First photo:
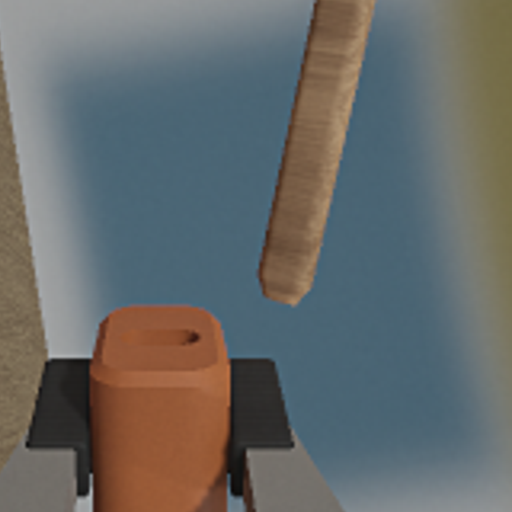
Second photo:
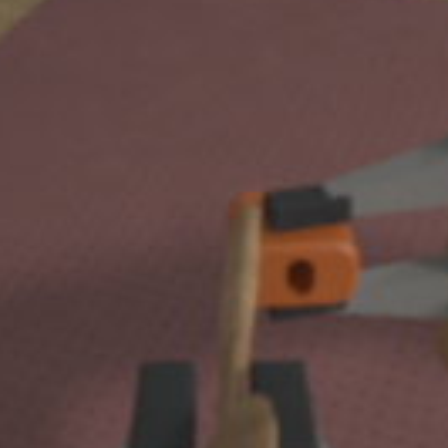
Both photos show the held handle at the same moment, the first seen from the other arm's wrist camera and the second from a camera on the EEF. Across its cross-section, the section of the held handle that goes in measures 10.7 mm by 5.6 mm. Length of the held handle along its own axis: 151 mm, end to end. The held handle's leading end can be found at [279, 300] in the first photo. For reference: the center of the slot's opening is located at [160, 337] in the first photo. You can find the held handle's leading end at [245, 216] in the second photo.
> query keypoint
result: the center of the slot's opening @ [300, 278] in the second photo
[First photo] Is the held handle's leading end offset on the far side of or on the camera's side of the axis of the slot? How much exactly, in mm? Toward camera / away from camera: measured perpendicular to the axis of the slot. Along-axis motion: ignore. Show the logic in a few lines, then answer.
The first photo: leading end at [279, 300], slot at [160, 337]
The second photo: leading end at [245, 216], slot at [300, 278]
Let g be the gap along the axis, d the offset away from the first photo's camera, and s the offset to the right in the first photo
s ≈ 21.3 mm
In the first photo it looks 6.9 mm out along the axis: 0.94 g + 0.33 d - 0.03 s = 6.9
In the second photo it looks -11.1 mm across the axis (right is positive): -0.96 d + 0.29 s = -11.1
Solving: g = 1.7 mm, d = 18.0 mm
Answer: 18.0 mm to the far side

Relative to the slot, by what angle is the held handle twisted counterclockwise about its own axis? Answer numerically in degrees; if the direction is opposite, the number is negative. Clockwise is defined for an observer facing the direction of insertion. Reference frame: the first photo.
-32

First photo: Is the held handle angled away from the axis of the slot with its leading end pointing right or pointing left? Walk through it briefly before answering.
Leading end at [279, 300]
50 mm back along its center line: [338, 30]
If it were straight, that would be at [291, 23]
The difference has a component of 50.6 px right
At about 5.75 px/mm, that's 50.6 / 5.75 = 8.8 mm
Its rear end leans asin(8.8 / 50) = 10° that way, so its leading end points left
Answer: left

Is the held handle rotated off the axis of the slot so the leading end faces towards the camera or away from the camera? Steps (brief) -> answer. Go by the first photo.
If it were straight, the held handle would be seen about 74° from end-on
It's seen about 81° from end-on
Its rear end leans 81 - 74 = 7° away from the camera, so its leading end points towards the camera
Answer: towards

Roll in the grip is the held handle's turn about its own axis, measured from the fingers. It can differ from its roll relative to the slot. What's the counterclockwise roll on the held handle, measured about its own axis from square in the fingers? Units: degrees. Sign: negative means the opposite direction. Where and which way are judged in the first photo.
-31

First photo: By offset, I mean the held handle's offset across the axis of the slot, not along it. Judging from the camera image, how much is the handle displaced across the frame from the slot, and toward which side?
21.3 mm toward the right
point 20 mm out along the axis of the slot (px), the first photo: [160, 221]
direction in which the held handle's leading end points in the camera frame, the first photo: [-0.18, 0.97, 0.18]
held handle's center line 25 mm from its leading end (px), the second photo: [243, 246]
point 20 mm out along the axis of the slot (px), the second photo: [308, 316]
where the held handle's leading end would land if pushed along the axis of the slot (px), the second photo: [245, 214]
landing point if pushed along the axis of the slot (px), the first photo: [279, 308]
